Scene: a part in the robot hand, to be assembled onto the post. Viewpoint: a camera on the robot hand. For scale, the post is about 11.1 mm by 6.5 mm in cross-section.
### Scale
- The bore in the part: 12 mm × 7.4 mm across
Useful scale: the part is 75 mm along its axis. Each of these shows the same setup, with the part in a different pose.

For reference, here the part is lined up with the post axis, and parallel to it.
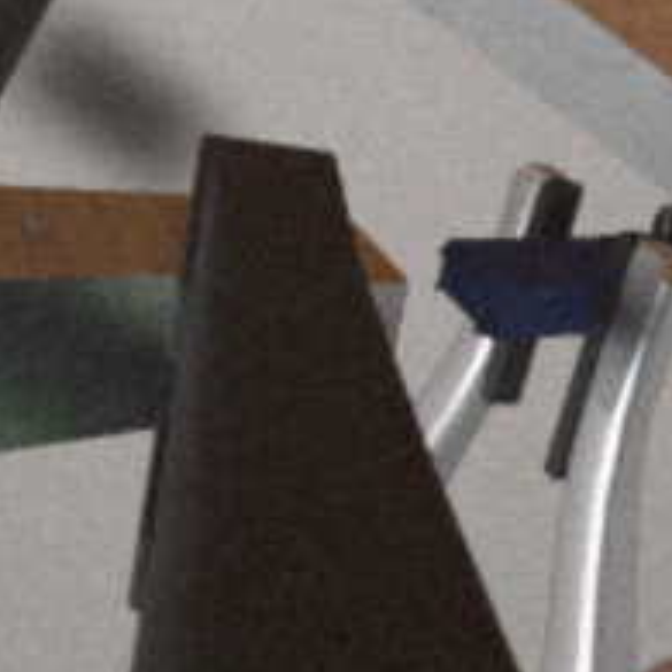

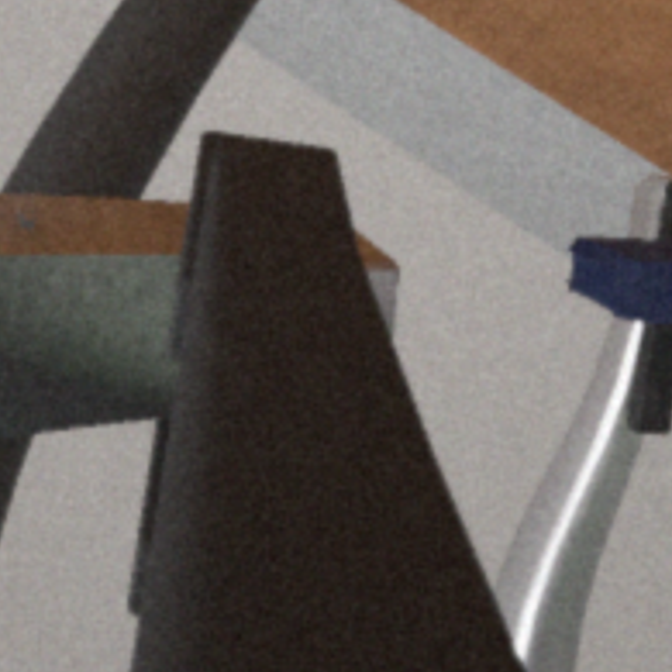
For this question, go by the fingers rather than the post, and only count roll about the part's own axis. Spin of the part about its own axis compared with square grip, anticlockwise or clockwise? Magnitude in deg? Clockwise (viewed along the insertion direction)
anticlockwise, 8°

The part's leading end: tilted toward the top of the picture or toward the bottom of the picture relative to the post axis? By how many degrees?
up, 3°

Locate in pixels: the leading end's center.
(362, 293)

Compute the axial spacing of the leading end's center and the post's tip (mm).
25.9 mm
